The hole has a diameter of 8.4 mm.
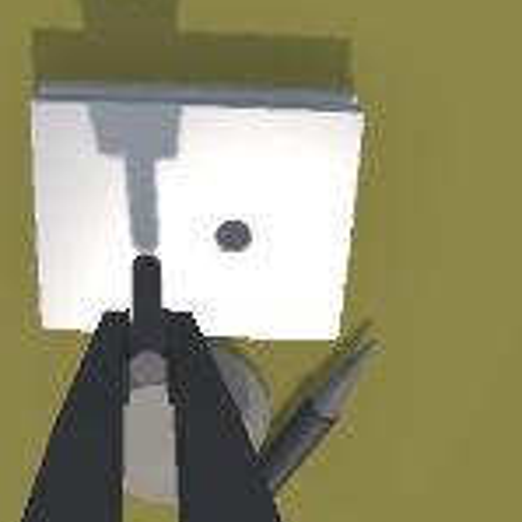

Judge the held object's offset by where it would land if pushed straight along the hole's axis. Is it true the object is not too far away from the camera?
No
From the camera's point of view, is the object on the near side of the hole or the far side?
The far side.
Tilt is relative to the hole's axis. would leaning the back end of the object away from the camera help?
yes
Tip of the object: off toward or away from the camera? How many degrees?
Away, 6°
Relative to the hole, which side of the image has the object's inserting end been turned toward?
Left
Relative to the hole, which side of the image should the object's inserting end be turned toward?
Right
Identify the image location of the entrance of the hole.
(233, 236)
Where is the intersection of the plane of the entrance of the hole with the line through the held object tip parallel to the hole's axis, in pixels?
(148, 256)
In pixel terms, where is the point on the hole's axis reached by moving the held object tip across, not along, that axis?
(234, 247)
